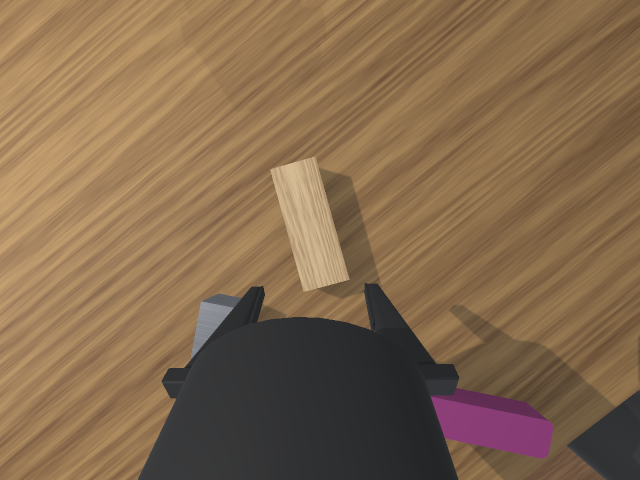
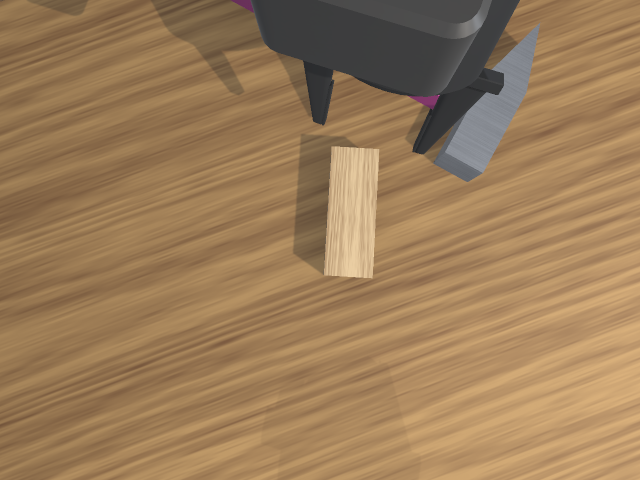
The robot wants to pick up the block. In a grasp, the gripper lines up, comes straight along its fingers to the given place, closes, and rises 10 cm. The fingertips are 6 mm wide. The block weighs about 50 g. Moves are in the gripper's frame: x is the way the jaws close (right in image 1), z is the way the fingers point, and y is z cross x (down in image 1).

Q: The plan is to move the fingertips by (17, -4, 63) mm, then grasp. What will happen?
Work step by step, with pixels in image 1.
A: Open fingertips: (304, 226) and (378, 224)
Their height above the table: 23 mm
Way in: a finger hits the block at (302, 235).
Answer: A finger hits the block on the way in.
